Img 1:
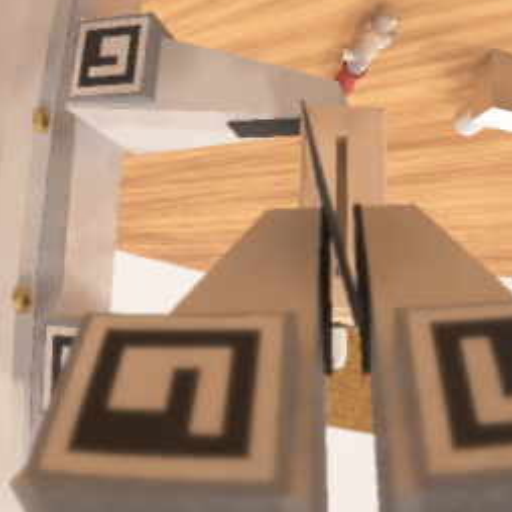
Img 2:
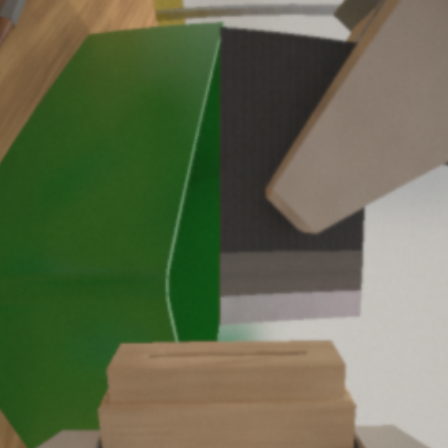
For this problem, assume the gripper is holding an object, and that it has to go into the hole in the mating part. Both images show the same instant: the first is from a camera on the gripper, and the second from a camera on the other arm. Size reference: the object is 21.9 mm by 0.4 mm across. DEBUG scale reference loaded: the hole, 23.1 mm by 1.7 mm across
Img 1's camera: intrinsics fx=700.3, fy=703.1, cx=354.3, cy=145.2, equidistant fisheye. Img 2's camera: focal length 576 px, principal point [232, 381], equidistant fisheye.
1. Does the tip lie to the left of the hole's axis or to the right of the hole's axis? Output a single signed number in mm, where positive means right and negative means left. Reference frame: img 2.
9.8
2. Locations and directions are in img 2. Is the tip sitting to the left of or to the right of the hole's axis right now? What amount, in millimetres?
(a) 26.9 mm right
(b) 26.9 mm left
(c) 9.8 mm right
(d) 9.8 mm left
c
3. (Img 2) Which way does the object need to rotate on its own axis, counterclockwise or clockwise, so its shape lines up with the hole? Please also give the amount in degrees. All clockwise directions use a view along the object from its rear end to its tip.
clockwise, 15.9°
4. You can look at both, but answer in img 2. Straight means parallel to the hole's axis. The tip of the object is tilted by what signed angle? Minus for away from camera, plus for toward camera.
+1.8°
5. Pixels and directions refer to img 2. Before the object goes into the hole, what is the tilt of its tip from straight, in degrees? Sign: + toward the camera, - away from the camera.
+1.8°
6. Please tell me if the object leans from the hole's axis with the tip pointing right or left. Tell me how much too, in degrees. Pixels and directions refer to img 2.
left, 0.8°
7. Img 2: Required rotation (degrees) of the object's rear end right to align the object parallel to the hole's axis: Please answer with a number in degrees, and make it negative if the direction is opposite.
-0.8
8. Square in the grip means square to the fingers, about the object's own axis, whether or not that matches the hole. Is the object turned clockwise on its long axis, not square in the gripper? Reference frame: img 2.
no
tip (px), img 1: [337, 260]
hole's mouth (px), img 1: [341, 204]
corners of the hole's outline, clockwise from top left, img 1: [336, 135], [347, 135], [345, 276], [335, 276]
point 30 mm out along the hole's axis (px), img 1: [331, 149]
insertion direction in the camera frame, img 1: [0.02, 0.30, 0.95]
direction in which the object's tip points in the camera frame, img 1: [-0.01, 0.28, 0.96]
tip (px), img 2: [293, 320]
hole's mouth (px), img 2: [226, 353]
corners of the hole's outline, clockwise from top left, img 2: [148, 353], [303, 350], [305, 353], [147, 356]
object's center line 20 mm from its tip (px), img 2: [296, 180]
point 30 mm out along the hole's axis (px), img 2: [222, 144]
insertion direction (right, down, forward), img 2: [0.01, 0.93, 0.36]
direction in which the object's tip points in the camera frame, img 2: [0.00, 0.94, 0.33]
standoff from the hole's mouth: 5.0 mm
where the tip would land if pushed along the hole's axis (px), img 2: [292, 353]
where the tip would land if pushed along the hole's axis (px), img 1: [338, 264]
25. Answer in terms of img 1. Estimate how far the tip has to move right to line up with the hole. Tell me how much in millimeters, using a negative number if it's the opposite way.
0.4
